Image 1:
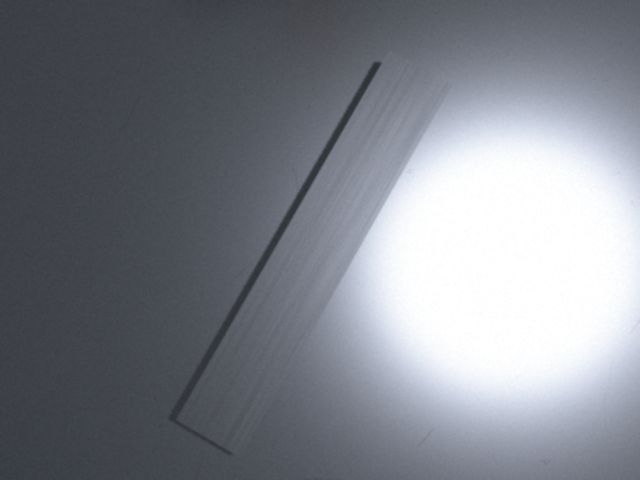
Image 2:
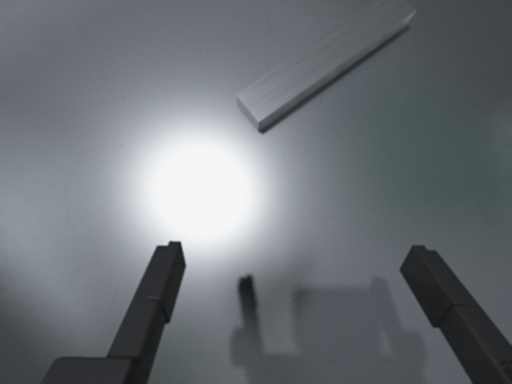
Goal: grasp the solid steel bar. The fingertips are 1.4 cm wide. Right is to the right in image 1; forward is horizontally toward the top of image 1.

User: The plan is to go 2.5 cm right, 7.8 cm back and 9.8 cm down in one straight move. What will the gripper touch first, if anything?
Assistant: Nothing
